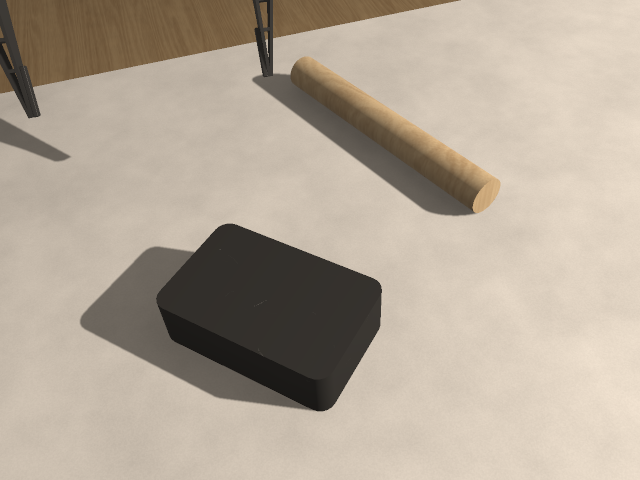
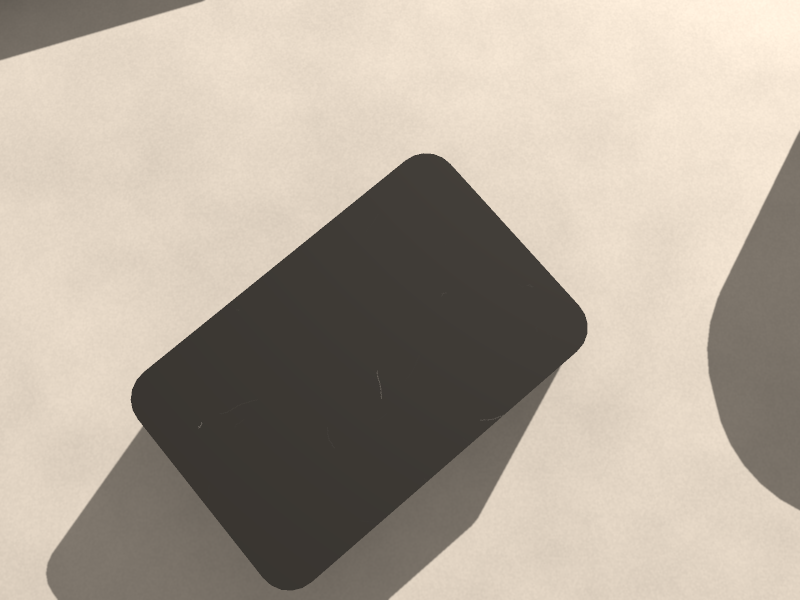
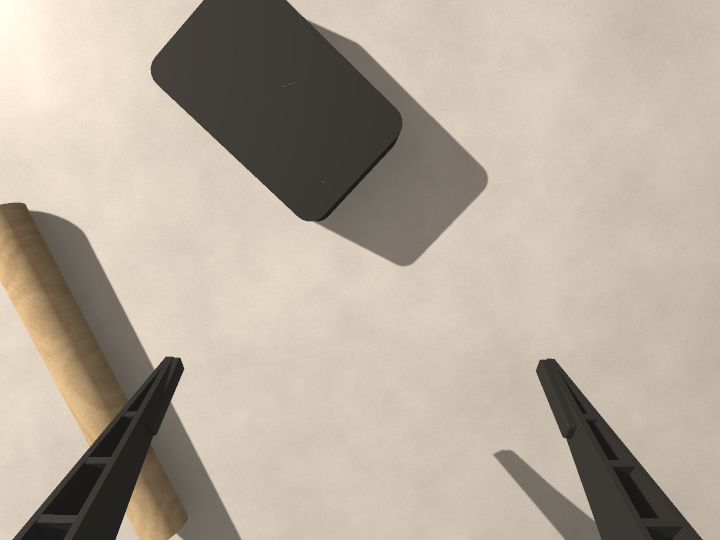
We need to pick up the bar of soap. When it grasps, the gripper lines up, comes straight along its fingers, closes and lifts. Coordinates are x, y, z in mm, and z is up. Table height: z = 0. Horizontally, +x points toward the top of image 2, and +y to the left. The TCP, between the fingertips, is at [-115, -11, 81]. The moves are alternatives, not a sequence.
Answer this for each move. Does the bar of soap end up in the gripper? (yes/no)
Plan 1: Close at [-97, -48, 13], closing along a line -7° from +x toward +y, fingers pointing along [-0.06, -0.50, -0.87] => no
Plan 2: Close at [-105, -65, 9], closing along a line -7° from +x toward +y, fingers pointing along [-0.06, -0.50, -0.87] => no
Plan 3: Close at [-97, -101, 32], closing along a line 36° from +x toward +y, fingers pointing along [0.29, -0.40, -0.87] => no
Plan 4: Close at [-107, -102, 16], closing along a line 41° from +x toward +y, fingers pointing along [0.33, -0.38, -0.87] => yes
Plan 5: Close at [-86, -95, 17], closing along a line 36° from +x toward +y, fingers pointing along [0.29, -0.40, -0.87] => yes
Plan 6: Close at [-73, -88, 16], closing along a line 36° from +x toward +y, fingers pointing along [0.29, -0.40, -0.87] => no
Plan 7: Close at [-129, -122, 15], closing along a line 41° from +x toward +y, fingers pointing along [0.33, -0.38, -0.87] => no
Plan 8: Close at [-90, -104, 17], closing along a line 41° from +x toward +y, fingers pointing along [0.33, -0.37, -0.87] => yes
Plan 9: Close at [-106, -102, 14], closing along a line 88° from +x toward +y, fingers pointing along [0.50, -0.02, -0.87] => no
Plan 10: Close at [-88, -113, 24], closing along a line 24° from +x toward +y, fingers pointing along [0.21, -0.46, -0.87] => yes
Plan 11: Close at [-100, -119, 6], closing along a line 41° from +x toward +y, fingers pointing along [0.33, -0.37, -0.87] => yes
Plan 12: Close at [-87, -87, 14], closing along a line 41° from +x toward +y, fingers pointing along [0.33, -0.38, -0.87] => yes
